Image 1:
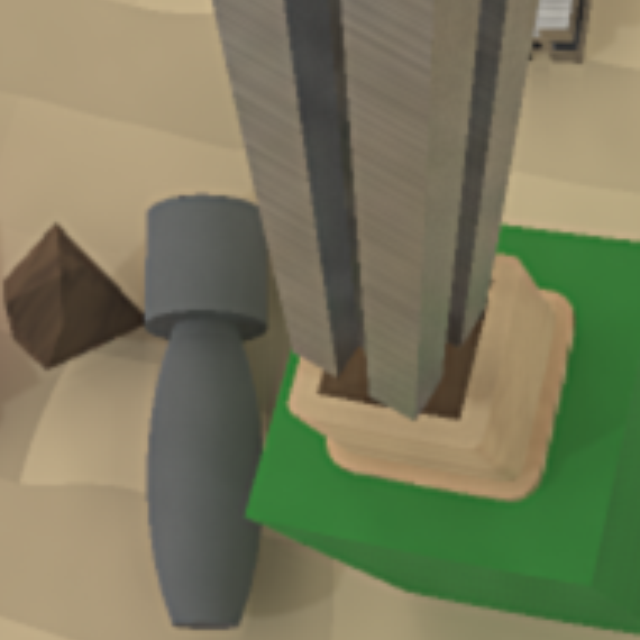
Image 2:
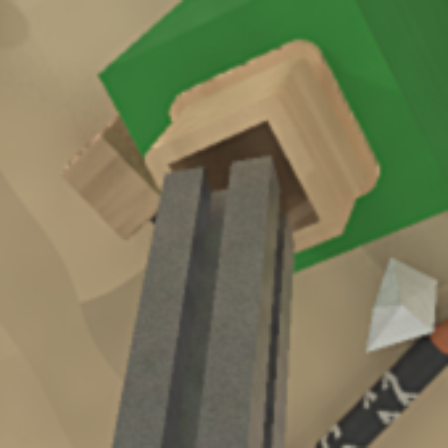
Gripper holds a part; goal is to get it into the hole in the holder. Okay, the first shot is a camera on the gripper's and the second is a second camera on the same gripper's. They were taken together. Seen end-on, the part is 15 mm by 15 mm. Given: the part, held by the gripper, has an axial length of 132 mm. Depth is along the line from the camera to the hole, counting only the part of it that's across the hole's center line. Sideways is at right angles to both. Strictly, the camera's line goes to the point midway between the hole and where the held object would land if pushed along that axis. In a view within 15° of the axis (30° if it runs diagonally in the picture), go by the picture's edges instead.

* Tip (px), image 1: x=390, y=330
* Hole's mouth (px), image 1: x=405, y=337
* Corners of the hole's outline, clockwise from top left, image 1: x=353, y=257, x=493, y=279, x=459, y=420, x=316, y=394
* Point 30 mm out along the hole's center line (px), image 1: x=324, y=257
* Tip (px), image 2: x=230, y=209
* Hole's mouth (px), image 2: x=243, y=192
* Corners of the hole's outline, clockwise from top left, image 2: x=167, y=164, x=267, y=119, x=320, y=221, x=221, y=262
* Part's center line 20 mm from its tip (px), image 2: x=219, y=298
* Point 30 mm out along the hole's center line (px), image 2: x=190, y=280
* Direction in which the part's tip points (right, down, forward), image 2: [-0.01, -0.53, 0.85]
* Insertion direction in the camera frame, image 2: [0.14, -0.33, 0.93]
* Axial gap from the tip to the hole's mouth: 5.6 mm
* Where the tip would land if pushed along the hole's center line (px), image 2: x=239, y=194
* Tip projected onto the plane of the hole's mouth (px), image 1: x=403, y=343
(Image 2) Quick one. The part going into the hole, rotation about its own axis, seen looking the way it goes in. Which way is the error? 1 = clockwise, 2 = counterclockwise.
1
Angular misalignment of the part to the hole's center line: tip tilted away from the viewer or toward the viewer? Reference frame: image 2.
Toward
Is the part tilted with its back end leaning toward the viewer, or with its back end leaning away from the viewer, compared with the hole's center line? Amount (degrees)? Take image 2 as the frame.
7° away
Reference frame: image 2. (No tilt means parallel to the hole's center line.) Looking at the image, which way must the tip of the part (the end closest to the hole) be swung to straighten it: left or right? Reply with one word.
right
